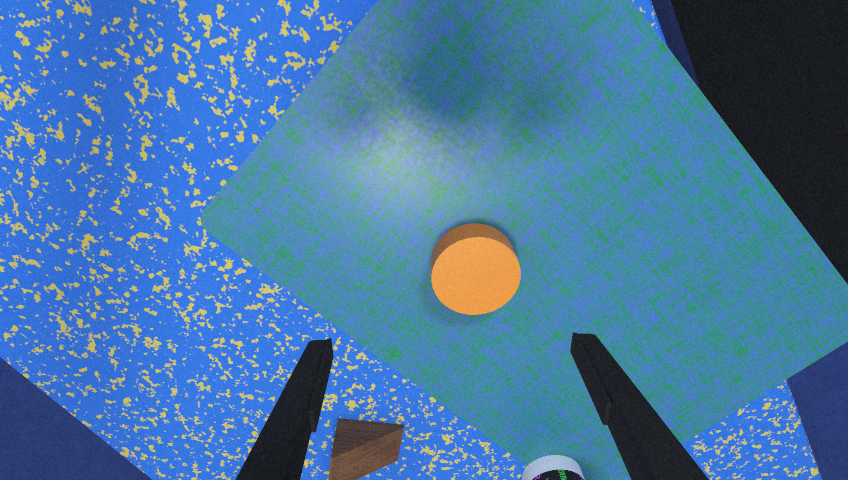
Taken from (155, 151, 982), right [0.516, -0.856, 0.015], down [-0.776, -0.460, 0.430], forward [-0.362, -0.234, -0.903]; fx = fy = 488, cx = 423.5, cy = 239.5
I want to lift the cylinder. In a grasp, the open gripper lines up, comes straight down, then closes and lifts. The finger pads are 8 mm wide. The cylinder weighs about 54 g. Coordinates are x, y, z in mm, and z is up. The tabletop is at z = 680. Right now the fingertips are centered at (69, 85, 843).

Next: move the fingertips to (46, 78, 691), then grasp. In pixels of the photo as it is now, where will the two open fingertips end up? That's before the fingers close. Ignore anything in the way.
(362, 230) and (490, 227)

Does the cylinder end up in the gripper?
No.
